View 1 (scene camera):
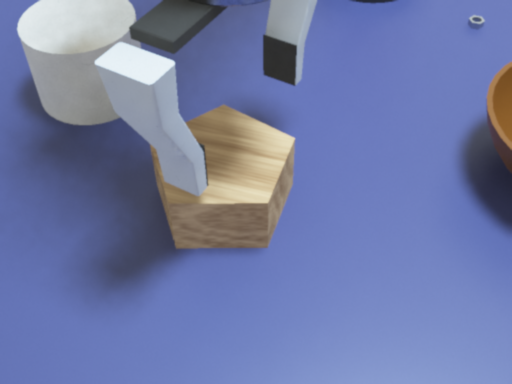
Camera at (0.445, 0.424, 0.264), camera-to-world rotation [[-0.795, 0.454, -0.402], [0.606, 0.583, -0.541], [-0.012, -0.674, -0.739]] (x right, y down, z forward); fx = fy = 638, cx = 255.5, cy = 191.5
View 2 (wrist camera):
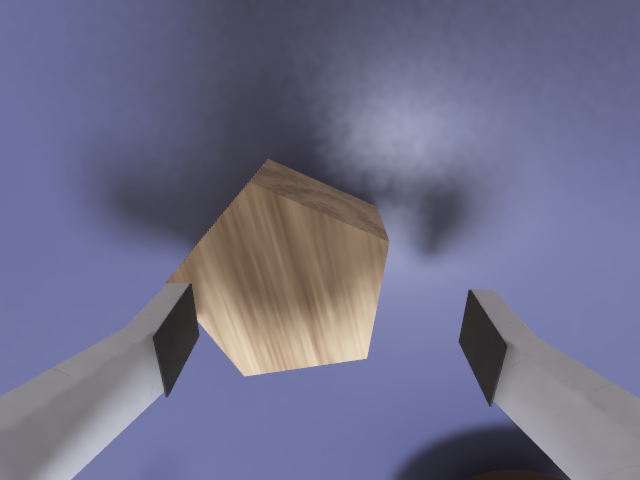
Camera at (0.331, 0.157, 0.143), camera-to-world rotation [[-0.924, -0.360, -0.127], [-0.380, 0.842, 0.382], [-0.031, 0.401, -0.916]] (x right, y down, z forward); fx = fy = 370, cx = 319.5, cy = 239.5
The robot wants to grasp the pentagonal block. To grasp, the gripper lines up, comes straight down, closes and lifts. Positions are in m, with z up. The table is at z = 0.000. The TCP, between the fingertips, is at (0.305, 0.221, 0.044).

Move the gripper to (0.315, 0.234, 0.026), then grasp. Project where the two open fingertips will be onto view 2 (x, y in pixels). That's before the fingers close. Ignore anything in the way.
(177, 300) and (406, 305)

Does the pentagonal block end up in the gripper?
Yes
